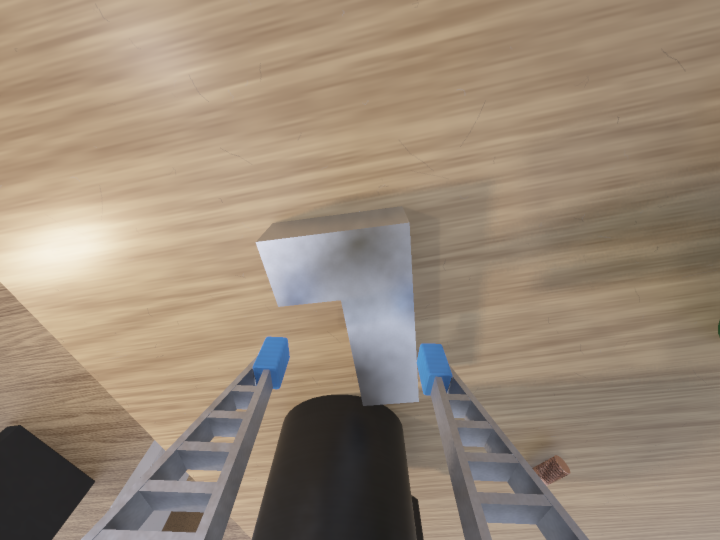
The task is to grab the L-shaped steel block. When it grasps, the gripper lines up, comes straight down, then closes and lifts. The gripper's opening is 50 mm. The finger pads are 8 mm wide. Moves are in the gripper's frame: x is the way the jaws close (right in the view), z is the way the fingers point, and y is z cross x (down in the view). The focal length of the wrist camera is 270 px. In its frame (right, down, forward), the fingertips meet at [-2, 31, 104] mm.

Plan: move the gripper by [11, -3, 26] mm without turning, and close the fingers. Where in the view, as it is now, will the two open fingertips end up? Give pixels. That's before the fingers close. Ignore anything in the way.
[325, 303] and [432, 307]

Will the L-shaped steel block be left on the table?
No
